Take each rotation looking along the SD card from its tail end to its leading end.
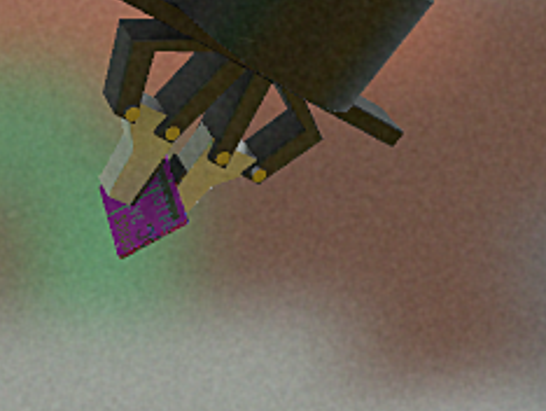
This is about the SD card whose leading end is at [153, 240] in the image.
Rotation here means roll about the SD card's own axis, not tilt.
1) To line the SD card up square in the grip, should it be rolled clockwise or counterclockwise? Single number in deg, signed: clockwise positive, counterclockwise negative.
+23
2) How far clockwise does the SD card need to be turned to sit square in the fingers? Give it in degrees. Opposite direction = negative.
+23
